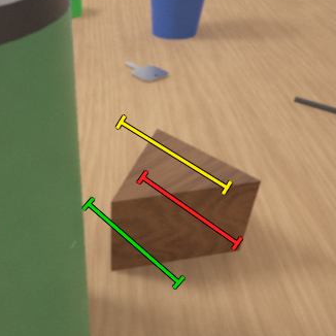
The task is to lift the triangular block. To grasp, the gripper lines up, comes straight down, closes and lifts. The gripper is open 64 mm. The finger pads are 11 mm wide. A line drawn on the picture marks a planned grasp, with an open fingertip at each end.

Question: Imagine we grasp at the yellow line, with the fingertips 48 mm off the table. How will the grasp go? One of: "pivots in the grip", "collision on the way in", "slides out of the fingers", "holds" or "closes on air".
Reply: closes on air
